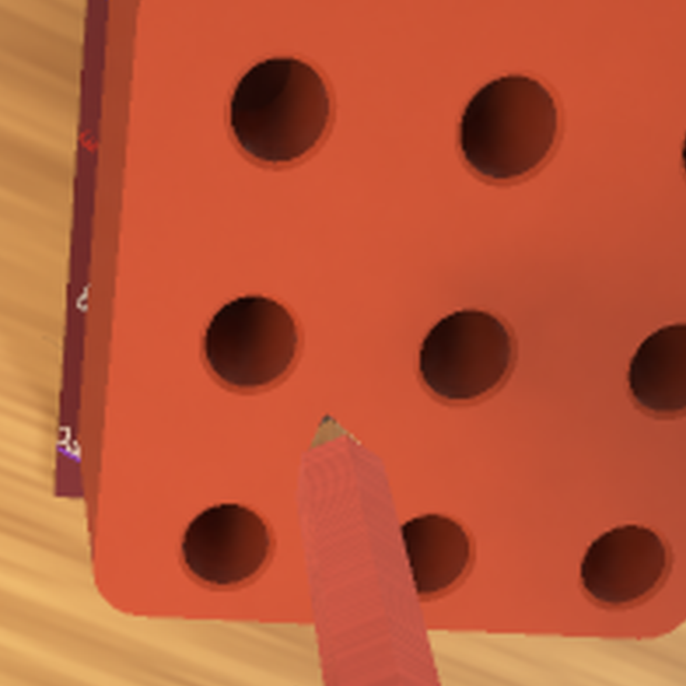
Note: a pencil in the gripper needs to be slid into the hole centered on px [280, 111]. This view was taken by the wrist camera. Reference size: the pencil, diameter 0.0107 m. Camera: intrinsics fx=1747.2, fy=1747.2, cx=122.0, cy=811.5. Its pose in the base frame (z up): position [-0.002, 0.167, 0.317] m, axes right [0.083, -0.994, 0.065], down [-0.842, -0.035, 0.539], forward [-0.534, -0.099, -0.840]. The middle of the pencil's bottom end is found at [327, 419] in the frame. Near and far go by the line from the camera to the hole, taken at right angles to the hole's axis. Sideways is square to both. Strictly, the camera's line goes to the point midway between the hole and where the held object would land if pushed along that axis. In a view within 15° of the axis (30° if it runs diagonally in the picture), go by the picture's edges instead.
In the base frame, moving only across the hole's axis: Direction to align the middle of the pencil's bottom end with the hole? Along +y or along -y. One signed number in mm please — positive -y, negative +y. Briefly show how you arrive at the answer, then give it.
Move right ≈ 13.9 mm, along [0.59, -0.80, 0.00]
Move to the far side ≈ -22.7 mm, along [-0.80, -0.59, 0.00]
y: 13.9 × -0.8 + -22.7 × -0.59 = 2.3 mm
=> -2.3

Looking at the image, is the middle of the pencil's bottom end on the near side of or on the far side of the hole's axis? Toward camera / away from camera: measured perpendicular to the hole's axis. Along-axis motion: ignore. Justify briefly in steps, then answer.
Leading end at [327, 419], hole at [280, 111]
Gap along the axis ≈ 49.6 mm
Pushed straight in, it lands at [272, 301]
Its miss has a component of 156.2 px to the far side
Scale that way ≈ 6.89 px/mm
Offset = 156.2 / 6.89 = 22.7 mm
=> Far side

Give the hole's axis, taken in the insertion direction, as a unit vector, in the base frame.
[0.00, 0.00, -1.00]

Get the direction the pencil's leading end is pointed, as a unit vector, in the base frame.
[0.03, -0.08, -1.00]

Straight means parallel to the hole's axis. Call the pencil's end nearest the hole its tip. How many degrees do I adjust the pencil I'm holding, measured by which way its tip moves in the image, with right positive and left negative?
-5°

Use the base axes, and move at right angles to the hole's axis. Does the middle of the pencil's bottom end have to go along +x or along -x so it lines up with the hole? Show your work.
Move right ≈ 13.9 mm, along [0.59, -0.80, 0.00]
Move to the far side ≈ -22.7 mm, along [-0.80, -0.59, 0.00]
x: 13.9 × 0.59 + -22.7 × -0.8 = 26.4 mm
=> +x

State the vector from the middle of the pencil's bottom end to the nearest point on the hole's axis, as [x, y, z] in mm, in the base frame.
[26.5, 2.3, 0.0]
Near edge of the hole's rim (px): [256, 66]
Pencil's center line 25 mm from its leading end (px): [343, 503]
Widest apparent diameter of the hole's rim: 106 px
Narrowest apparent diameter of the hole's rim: 97 px
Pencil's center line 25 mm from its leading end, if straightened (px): [363, 497]
